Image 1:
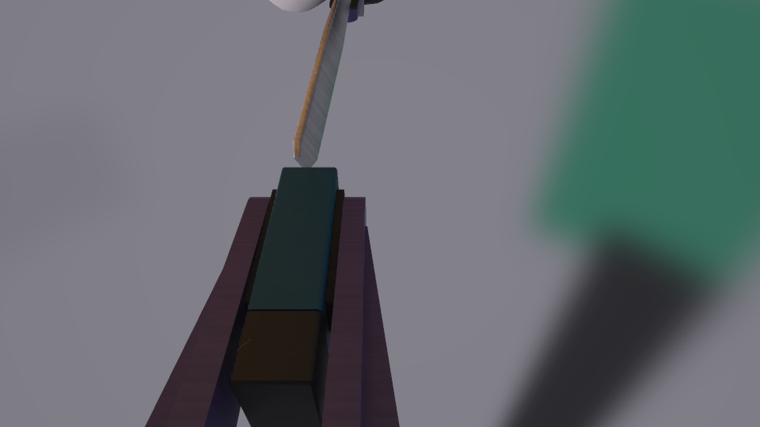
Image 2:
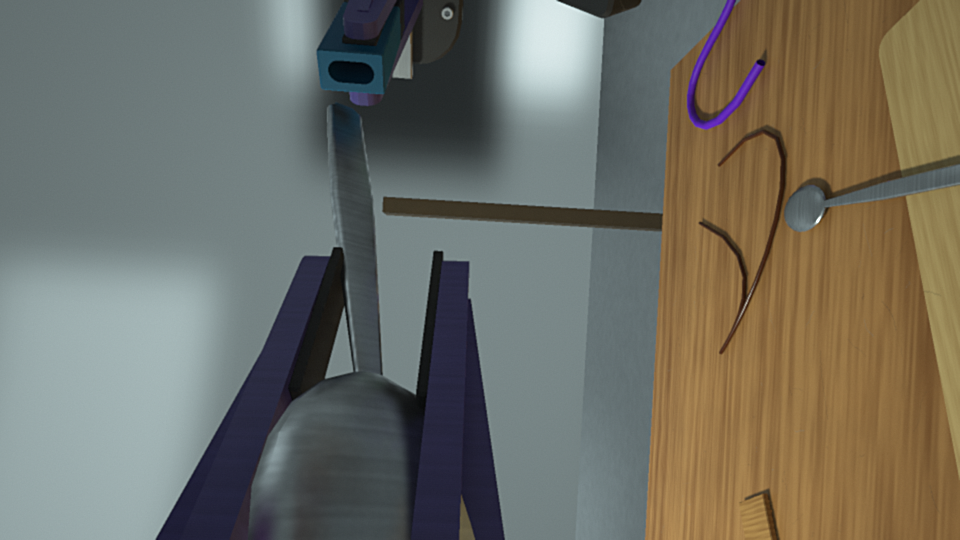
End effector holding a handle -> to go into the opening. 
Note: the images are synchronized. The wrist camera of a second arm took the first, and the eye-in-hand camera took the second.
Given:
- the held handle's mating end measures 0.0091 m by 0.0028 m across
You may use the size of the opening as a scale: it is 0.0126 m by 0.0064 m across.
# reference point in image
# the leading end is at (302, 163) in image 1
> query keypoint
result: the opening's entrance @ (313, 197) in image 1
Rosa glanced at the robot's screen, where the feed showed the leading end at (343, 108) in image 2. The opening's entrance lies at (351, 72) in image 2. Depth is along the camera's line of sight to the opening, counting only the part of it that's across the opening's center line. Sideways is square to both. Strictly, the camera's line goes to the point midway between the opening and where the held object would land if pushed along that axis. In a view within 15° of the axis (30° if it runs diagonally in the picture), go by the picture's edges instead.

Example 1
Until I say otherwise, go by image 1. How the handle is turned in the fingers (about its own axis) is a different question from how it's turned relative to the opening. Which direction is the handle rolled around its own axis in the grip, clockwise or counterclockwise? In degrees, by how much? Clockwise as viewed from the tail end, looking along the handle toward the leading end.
Clockwise, 26°
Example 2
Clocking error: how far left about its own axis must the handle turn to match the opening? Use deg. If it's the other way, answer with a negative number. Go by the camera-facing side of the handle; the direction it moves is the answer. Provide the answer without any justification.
-24
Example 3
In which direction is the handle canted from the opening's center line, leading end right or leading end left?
Left
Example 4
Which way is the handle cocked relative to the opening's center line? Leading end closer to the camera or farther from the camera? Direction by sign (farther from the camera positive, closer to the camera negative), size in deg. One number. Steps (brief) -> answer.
Leading end at (302, 163)
50 mm back along its center line: (334, 35)
If it were straight, that would be at (321, 68)
The difference has a component of 37.8 px closer to the camera
At about 3.02 px/mm, that's 37.8 / 3.02 = 12.5 mm
Its tail end leans asin(12.5 / 50) = 14° that way, so its leading end points farther from the camera
So: 14
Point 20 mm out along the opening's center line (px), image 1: (321, 145)
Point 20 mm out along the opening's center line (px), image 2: (336, 107)
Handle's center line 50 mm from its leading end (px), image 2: (352, 206)
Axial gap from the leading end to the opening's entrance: 12.5 mm
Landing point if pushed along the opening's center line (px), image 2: (352, 86)
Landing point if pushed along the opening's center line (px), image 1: (295, 197)
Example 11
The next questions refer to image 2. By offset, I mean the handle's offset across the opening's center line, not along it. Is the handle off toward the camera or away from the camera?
away from the camera
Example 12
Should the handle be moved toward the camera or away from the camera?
toward the camera
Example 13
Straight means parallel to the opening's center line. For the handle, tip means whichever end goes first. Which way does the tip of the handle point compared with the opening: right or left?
Left
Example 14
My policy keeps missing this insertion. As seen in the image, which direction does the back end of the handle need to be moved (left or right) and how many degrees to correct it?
Left, 10 degrees
